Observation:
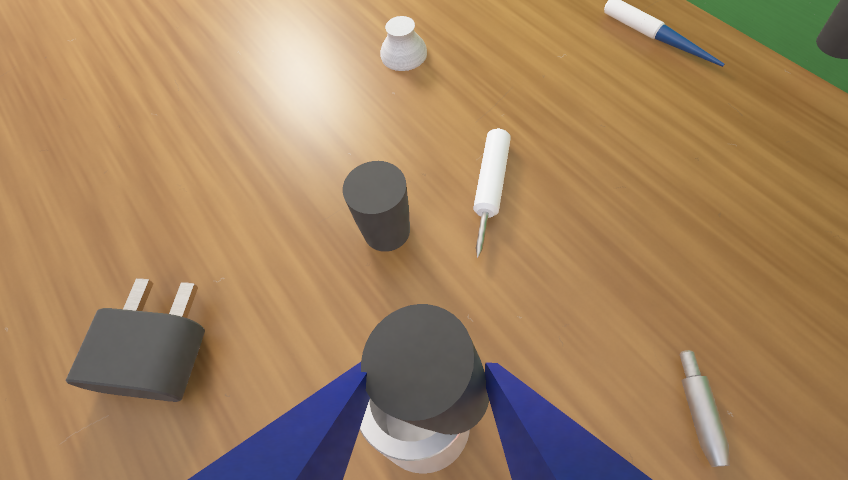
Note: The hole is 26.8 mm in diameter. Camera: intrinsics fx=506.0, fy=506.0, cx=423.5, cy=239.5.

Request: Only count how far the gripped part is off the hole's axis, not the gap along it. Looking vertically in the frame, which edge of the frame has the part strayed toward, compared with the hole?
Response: The bottom edge
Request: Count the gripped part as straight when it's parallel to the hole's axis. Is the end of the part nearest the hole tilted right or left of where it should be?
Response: right
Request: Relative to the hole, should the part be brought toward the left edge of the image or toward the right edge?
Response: It should be brought toward the left edge.
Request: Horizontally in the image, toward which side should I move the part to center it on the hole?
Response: The left.
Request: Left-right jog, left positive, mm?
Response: 12.9 mm
